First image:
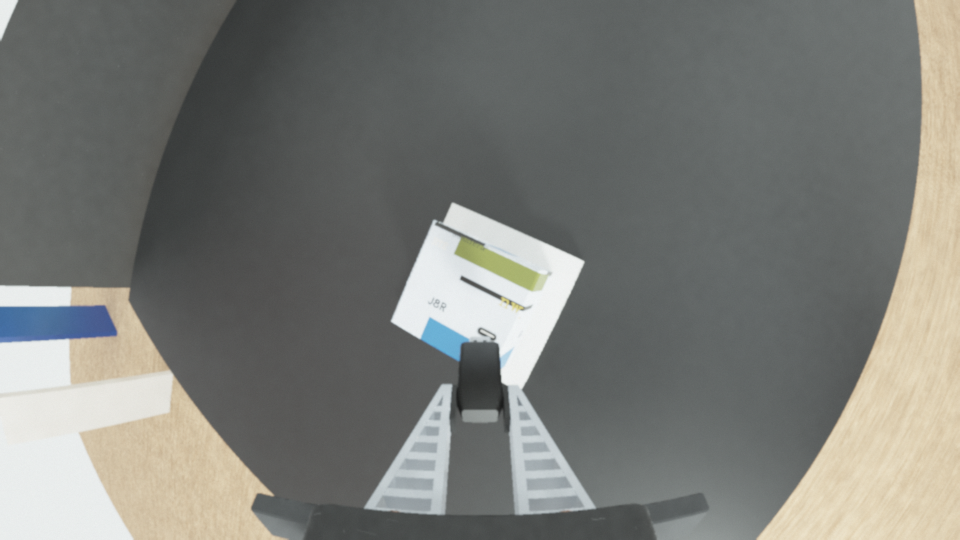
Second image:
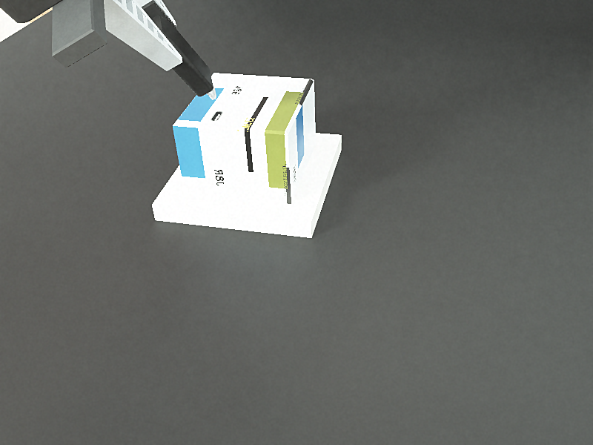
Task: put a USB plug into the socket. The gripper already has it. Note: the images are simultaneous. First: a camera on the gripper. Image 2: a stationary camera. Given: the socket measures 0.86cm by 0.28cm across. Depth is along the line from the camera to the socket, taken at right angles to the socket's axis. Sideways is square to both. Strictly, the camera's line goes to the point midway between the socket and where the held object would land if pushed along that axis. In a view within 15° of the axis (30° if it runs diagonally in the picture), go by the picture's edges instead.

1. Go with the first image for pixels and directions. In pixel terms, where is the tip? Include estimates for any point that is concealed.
(480, 338)
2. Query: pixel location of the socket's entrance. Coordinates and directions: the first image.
(486, 334)
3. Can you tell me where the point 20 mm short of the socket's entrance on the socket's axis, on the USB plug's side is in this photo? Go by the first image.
(471, 340)
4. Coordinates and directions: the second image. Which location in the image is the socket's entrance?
(216, 116)
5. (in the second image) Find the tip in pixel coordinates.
(213, 92)
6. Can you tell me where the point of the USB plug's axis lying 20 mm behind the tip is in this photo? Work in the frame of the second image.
(186, 62)
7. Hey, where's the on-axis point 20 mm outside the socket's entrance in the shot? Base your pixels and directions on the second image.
(211, 72)
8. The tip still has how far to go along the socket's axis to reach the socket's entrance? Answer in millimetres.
11 mm
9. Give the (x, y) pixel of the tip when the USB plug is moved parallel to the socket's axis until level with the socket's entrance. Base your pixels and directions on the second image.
(216, 116)
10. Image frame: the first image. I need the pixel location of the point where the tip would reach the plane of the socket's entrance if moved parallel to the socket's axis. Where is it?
(488, 334)
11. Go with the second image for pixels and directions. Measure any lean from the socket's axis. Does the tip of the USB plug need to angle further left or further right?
Further left
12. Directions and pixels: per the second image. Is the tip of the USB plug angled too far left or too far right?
Too far right
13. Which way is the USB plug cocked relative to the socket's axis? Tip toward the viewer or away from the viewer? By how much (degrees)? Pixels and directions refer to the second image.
away, 19°
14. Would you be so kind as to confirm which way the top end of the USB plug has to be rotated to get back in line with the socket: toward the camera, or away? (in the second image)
Away
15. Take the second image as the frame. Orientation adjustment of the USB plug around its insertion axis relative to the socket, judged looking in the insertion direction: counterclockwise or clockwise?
clockwise
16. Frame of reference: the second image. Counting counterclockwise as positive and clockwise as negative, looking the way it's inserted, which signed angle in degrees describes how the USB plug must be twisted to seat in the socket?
-21°
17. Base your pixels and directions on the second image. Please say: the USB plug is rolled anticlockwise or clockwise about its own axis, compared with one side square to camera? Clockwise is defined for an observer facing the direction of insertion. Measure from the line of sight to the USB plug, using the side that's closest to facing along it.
clockwise
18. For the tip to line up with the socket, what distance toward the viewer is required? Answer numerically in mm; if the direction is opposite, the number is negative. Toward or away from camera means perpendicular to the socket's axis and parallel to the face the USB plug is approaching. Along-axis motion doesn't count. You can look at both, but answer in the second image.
-1
